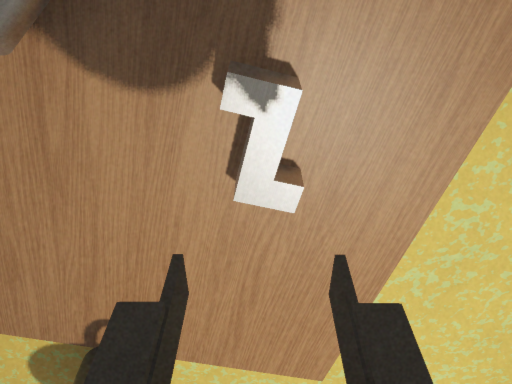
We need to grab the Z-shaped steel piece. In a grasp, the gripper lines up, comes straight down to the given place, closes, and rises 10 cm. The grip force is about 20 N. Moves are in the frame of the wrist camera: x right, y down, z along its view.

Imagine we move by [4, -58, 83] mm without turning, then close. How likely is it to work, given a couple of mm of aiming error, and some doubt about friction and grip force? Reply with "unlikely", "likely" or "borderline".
likely
